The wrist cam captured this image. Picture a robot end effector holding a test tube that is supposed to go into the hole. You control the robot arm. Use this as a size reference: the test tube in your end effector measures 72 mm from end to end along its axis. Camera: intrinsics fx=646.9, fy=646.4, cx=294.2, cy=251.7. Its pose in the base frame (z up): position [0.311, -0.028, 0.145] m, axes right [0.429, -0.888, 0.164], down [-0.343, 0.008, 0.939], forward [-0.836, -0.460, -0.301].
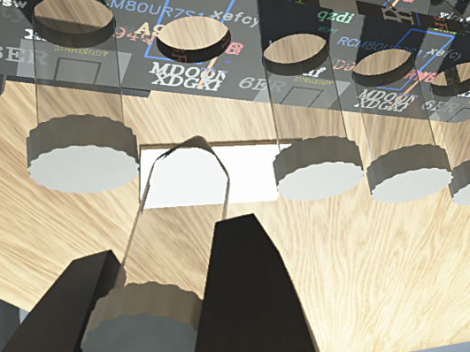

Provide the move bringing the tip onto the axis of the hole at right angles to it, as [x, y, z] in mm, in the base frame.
[4.1, -1.0, 0.0]
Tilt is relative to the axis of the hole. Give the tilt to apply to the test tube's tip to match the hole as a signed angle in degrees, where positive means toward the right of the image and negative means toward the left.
-10°
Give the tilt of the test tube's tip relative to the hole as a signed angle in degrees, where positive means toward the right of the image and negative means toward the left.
+10°
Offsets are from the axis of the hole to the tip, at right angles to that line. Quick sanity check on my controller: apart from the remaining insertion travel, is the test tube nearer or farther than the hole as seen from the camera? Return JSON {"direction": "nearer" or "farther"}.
{"direction": "farther"}
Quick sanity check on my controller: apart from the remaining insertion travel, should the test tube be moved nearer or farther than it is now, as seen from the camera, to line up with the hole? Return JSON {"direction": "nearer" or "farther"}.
{"direction": "nearer"}
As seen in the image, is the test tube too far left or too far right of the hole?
Too far left
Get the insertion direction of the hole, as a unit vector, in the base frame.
[0.00, 0.00, -1.00]
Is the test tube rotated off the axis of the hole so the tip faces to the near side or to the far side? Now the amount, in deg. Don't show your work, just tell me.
Far side, 31°
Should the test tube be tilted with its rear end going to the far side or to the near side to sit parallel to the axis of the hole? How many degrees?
Far side, 31°
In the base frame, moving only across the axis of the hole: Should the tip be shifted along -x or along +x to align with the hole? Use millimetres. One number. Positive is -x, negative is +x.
-4.1
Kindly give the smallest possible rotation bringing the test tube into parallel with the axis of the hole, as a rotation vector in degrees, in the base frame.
[21, -25, 0]
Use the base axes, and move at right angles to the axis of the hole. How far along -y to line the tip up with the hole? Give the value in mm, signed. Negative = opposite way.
1.0
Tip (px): (198, 143)
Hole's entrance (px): (194, 41)
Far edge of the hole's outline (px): (196, 63)
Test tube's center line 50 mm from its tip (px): (169, 275)
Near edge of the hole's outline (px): (190, 16)
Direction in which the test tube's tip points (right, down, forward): [0.00, -0.65, 0.76]
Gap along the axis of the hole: 28.5 mm
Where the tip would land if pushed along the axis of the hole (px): (185, 49)
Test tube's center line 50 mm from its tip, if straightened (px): (224, 333)
